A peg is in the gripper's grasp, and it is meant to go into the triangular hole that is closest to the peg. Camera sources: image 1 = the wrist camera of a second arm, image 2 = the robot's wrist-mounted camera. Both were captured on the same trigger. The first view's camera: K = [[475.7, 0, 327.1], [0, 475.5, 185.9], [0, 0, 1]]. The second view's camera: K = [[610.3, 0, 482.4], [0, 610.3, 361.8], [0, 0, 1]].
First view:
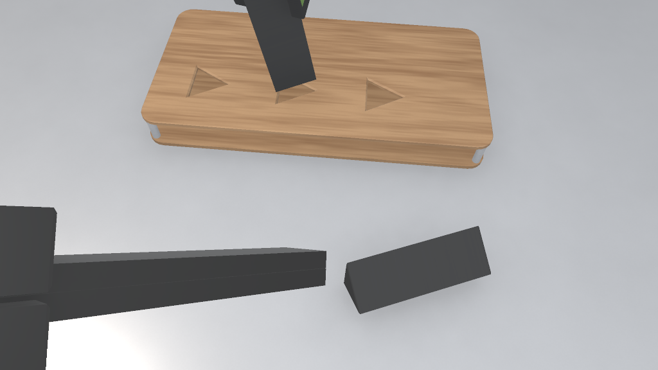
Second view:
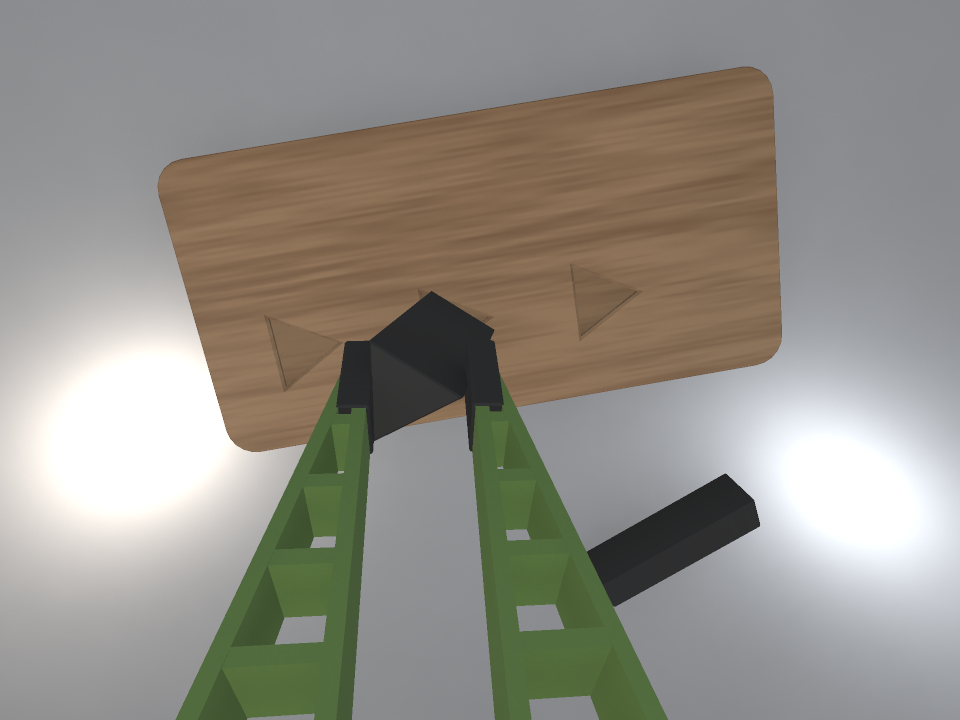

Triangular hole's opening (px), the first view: x=291, y=88
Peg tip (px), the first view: x=293, y=78
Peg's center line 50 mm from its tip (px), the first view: x=274, y=12
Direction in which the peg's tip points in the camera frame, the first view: [0.16, 0.55, 0.82]
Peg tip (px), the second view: x=452, y=327
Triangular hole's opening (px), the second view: x=448, y=324
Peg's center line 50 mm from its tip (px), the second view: x=423, y=365
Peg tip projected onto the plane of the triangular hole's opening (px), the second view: x=452, y=323
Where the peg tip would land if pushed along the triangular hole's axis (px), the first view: x=294, y=88

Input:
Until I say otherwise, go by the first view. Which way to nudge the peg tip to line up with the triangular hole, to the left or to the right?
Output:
Left

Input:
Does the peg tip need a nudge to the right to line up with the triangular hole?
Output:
No

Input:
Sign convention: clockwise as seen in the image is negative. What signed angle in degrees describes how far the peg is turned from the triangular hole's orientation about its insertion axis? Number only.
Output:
-10

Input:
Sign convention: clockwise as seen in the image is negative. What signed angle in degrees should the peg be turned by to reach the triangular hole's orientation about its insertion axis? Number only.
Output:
10

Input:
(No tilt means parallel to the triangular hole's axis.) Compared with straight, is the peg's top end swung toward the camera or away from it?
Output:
The top end is swung away from the camera.

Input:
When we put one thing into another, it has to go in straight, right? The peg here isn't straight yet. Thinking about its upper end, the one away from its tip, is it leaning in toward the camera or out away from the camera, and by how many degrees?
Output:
Out away from the camera, 2 degrees.

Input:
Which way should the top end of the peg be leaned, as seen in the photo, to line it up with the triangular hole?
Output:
Right

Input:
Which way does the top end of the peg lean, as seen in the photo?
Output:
Left

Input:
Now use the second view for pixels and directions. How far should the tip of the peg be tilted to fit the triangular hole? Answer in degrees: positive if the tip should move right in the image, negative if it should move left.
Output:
-11°

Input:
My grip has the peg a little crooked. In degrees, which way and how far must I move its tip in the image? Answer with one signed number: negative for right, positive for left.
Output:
11°

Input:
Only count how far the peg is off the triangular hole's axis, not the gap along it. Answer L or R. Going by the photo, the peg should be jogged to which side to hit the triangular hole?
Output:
L

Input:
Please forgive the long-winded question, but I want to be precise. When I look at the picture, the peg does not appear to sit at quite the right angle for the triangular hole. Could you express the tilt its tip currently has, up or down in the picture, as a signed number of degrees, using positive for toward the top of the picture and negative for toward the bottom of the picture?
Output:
+2°

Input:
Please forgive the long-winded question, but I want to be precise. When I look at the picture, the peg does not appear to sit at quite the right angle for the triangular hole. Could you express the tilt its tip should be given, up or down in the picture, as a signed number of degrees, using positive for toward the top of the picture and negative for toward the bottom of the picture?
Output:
-2°
